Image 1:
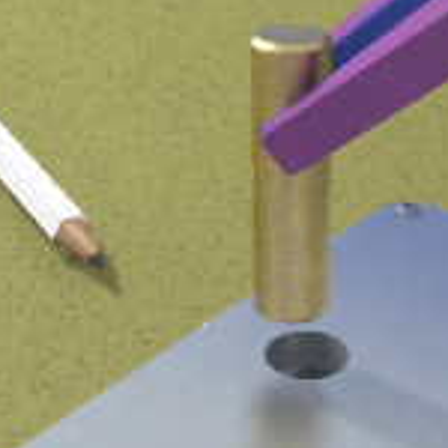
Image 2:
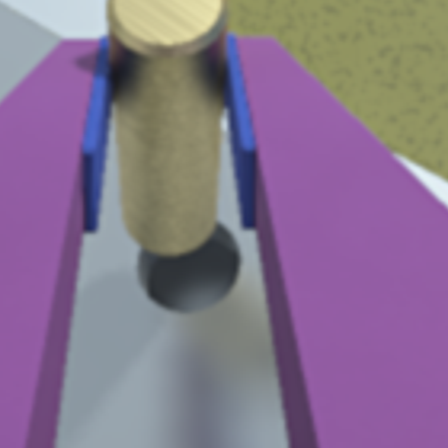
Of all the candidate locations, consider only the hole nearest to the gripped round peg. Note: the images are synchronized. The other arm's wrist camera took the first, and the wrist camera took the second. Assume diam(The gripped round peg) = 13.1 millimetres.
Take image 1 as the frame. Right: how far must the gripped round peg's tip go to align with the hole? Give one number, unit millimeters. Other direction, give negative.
2.9
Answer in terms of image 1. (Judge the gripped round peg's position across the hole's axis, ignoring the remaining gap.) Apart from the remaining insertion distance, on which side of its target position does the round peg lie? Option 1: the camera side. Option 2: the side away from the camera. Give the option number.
1
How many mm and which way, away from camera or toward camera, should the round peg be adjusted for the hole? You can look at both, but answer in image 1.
1.2 mm away from the camera.
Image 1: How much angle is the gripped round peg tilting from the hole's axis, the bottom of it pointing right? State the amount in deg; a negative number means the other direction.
2
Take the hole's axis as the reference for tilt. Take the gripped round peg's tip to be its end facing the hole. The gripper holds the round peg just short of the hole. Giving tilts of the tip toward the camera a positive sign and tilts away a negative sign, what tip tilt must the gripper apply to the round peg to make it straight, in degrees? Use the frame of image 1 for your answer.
-9°
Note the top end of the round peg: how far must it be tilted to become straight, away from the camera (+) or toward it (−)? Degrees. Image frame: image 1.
-9°
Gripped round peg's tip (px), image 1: (291, 309)
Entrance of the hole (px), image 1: (306, 354)
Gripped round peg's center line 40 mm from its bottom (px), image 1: (290, 81)
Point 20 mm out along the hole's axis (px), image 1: (310, 256)
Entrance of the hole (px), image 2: (188, 262)
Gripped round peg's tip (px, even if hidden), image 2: (169, 213)
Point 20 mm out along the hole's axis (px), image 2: (165, 200)
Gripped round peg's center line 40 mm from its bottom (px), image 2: (167, 43)
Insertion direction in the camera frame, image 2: [0.13, 0.56, 0.82]
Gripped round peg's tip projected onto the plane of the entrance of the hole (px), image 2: (180, 244)
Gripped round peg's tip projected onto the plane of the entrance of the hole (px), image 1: (290, 357)
